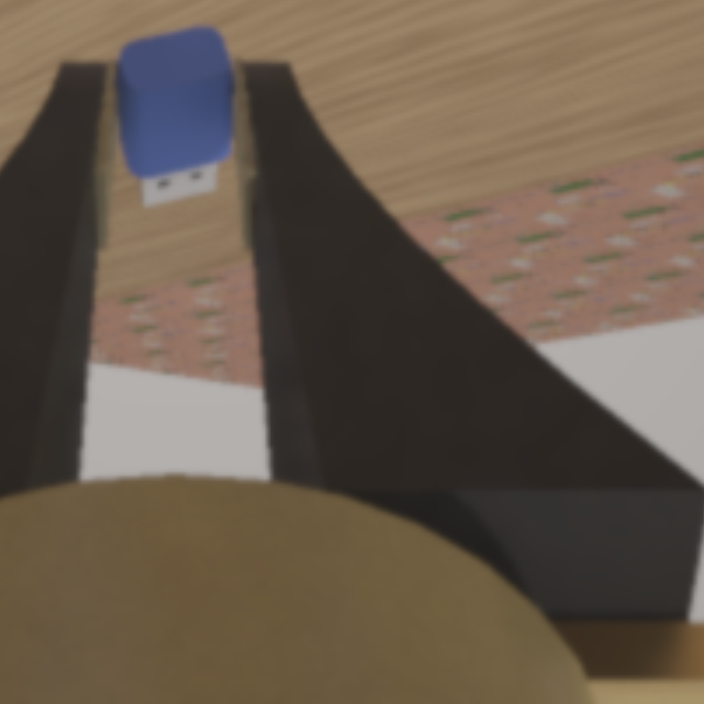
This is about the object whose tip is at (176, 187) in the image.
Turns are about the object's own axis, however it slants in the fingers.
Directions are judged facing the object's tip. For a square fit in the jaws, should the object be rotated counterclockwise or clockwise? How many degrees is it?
15° counterclockwise
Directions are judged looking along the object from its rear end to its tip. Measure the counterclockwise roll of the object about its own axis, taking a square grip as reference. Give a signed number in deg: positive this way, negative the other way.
15
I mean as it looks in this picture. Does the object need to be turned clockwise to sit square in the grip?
Yes
